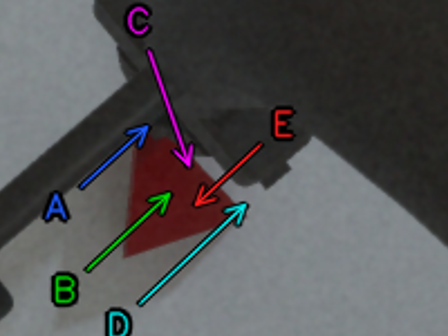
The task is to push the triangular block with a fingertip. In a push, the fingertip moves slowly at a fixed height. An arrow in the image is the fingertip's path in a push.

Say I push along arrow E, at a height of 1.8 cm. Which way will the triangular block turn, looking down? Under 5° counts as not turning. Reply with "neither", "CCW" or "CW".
CW
